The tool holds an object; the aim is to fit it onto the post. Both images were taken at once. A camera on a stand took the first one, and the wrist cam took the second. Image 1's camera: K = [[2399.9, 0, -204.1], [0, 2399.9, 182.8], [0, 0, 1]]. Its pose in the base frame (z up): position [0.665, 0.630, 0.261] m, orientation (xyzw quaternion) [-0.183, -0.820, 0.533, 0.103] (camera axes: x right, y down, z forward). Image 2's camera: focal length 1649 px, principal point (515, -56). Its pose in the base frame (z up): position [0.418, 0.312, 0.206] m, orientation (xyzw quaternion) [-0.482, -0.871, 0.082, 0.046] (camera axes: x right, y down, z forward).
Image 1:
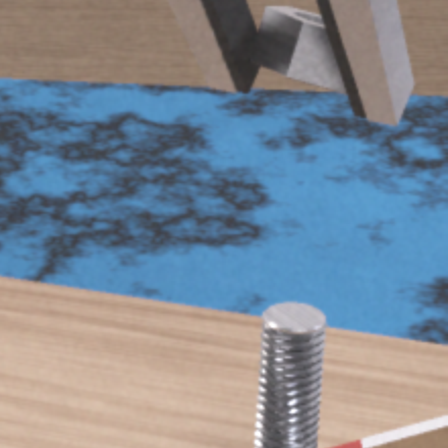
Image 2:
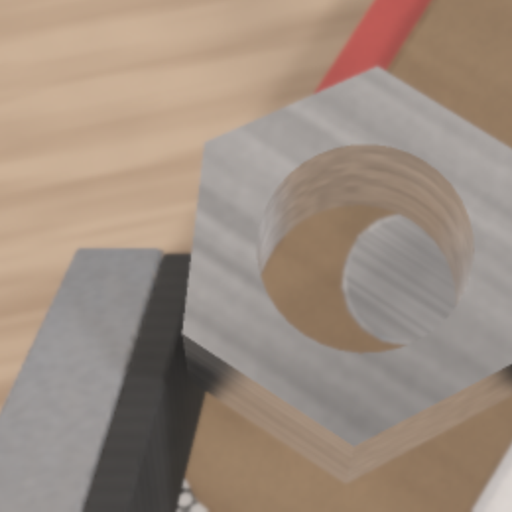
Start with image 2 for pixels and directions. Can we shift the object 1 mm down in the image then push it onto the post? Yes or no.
No. That move goes the wrong way. Swing the object's tail end 7.6° left and 18.2° down in the image, pivoting on its leading end. Move the object 1 mm up in the image. Then push it straight on.
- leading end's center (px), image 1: (309, 77)
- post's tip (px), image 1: (294, 315)
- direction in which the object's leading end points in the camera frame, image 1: [-0.26, 0.94, 0.22]
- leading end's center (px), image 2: (357, 299)
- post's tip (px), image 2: (407, 279)
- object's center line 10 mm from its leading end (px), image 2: (366, 246)
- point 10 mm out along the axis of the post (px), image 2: (399, 280)
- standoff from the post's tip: 48 mm
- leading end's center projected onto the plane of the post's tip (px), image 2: (407, 286)
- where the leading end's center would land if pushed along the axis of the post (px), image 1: (293, 317)
